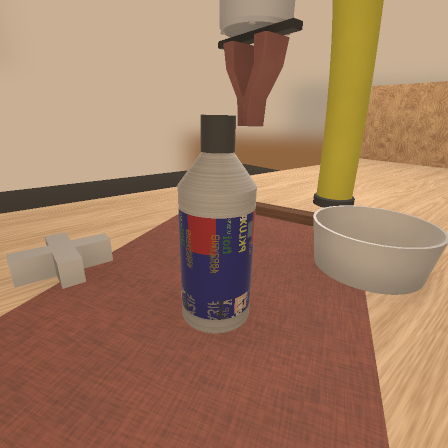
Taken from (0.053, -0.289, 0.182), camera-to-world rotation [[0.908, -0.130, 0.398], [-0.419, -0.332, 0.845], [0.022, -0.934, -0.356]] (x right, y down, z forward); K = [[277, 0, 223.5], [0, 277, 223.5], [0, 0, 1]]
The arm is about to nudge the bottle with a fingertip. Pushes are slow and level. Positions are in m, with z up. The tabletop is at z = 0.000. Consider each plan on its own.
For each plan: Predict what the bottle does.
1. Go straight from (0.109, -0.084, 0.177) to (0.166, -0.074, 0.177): It starts to tip over.
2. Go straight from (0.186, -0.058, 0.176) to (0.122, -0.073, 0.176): It starts to tip over.
